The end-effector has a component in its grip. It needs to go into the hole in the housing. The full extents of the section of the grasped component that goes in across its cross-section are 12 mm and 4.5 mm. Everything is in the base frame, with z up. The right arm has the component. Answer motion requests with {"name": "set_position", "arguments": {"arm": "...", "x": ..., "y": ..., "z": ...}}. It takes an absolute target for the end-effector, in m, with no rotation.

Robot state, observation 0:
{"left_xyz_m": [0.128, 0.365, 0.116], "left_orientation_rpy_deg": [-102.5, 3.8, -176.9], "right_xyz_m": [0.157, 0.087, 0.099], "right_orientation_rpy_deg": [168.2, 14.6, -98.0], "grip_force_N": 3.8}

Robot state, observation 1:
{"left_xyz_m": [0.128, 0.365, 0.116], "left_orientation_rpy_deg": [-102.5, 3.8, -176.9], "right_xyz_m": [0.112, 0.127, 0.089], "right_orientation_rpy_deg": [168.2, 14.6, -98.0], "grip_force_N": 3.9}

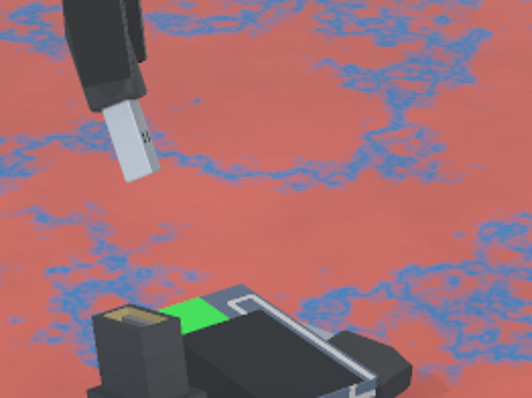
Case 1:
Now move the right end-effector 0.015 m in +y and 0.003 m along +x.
{"name": "set_position", "arguments": {"arm": "right", "x": 0.115, "y": 0.142, "z": 0.089}}

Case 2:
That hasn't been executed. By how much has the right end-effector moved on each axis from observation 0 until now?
[-0.045, 0.040, -0.010]

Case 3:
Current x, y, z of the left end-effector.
[0.128, 0.365, 0.116]
